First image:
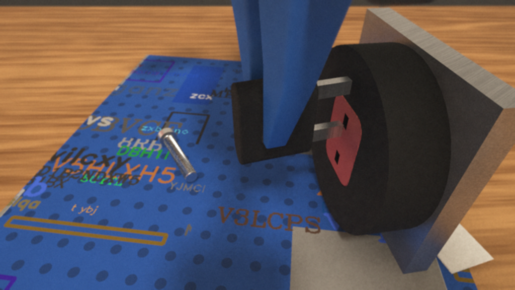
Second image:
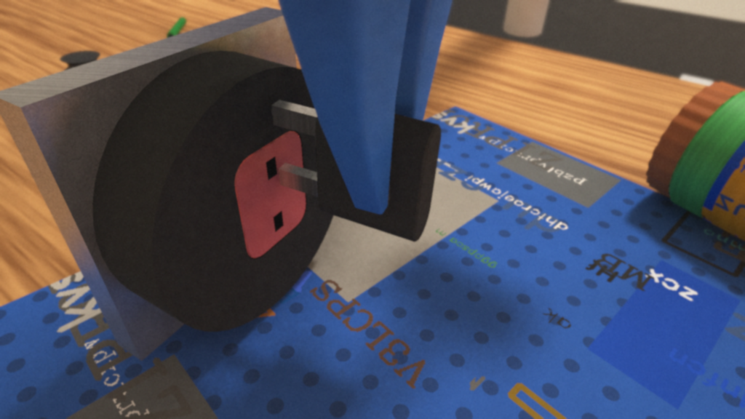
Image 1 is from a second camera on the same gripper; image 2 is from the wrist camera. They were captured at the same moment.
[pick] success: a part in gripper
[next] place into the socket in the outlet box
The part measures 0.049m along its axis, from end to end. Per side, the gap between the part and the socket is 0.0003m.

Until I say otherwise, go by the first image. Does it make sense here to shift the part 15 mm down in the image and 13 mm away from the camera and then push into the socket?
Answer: Not yet. Swing the part's rear end 5° up in the image and 4° away from the camera, pivoting on its tip. Then make that move, and slide it straight in.

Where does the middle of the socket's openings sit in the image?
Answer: (341, 140)

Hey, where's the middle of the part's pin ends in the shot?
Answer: (345, 107)

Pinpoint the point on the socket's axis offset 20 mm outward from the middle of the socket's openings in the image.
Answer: (300, 144)

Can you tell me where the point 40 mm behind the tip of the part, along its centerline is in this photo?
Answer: (257, 122)

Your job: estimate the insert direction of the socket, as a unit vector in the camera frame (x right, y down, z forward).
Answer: [0.99, -0.09, 0.13]

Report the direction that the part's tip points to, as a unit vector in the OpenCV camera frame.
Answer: [0.96, -0.18, 0.21]

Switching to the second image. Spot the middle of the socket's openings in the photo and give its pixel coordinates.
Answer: (275, 196)

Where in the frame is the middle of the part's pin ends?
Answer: (278, 144)

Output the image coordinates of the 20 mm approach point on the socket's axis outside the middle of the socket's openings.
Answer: (324, 216)

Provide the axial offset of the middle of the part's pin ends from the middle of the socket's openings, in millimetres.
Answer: 3 mm

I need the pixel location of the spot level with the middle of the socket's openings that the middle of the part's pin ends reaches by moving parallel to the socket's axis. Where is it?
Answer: (272, 142)

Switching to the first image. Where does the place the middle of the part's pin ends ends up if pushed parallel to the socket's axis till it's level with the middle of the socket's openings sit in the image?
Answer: (350, 107)

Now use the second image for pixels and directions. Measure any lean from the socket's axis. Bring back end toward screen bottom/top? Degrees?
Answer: Toward screen bottom, 3°

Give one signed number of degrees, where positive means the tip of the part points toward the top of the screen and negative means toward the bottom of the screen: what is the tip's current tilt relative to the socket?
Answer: -3
